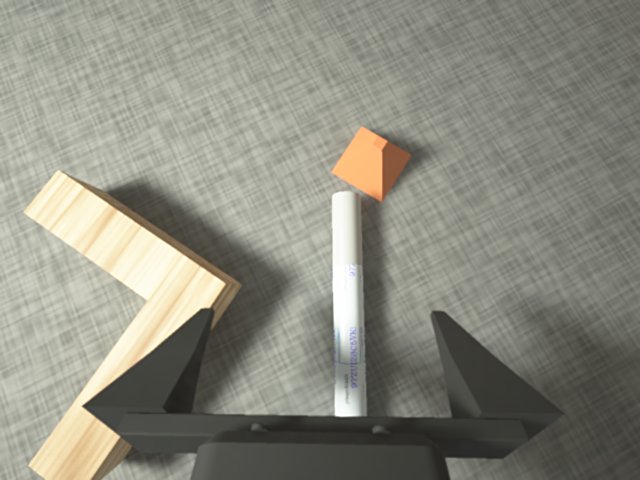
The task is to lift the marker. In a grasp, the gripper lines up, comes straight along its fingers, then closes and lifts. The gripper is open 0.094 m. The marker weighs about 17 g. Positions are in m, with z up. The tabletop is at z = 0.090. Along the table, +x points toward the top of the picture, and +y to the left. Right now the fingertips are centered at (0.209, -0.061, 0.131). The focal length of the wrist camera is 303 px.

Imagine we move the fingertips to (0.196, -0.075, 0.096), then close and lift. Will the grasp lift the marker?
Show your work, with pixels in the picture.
Open fingertips: (262, 329) and (436, 332)
Their height above the table: 0.006 m
Way in: clear.
The fingers overlap it by 0.018 m from their tips.
Width at the pads: 0.015 m
Once gripped, the pads press on it head-on.
Weight: about 17 g
Center of mass: (349, 321)
The pads can hold that.
Answer: Yes.
